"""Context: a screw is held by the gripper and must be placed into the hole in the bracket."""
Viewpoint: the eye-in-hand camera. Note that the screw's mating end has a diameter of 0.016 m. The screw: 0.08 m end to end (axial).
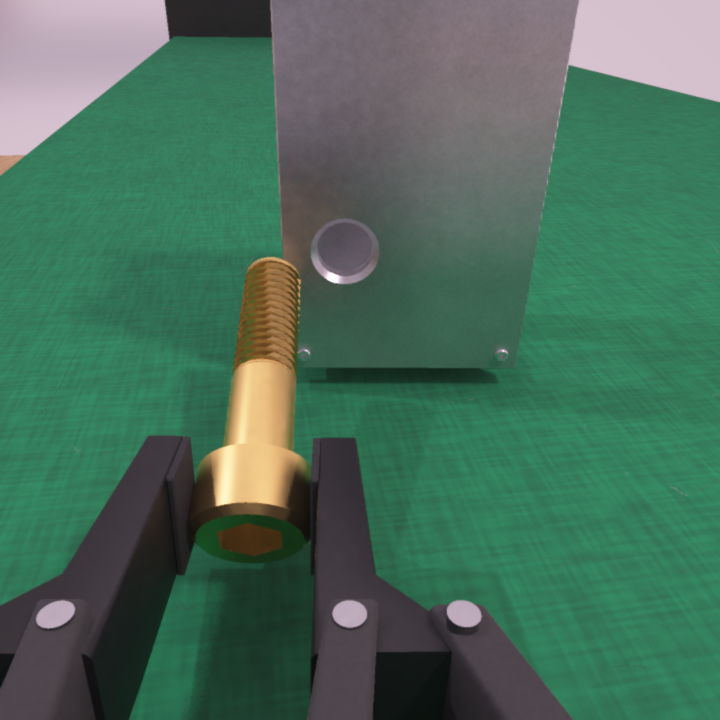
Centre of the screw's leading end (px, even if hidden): [273, 277]
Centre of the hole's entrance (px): [345, 252]
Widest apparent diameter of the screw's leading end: 51 px
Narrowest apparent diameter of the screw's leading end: 39 px
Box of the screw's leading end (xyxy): [247, 257, 298, 296]
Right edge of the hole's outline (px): [373, 255]
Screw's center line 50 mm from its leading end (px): [261, 418]
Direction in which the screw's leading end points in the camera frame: [-0.04, -0.75, 0.66]
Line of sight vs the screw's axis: 40.7 deg
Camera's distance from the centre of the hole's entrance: 18.2 cm
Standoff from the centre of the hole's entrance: 4 mm
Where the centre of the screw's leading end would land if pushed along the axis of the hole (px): [274, 272]
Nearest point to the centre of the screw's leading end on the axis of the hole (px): [345, 257]

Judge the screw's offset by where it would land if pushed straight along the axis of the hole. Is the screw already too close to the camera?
No

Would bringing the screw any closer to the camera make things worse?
No

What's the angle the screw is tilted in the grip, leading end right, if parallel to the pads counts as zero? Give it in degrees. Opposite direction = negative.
-1.1

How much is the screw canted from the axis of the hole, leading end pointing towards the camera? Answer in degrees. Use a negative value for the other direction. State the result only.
16.9

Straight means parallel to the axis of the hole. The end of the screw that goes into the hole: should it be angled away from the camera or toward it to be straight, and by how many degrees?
Away from the camera, 16.9°

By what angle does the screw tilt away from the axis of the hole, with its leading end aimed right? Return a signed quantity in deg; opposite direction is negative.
-2.7

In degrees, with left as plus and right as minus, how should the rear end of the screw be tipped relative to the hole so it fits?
+2.7°
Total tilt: 17.1 deg
